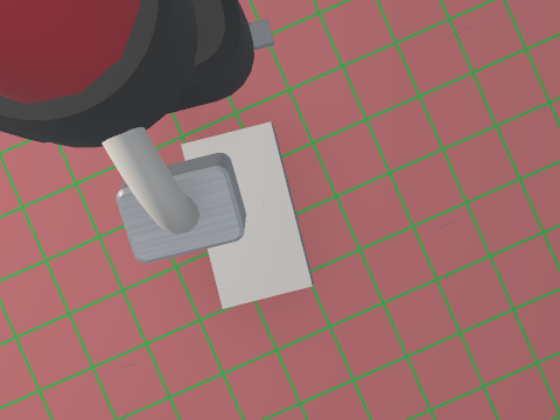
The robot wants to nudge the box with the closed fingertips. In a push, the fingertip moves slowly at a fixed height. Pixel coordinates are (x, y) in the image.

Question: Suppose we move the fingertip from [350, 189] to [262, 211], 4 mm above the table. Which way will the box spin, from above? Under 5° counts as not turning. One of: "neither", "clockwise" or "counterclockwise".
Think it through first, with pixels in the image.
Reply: In the image, it goes mostly left.
The center of mass is at [249, 215].
The push's line passes through the center of mass.
Pushing left, through the center of mass, slides it with almost no turn.
Answer: neither
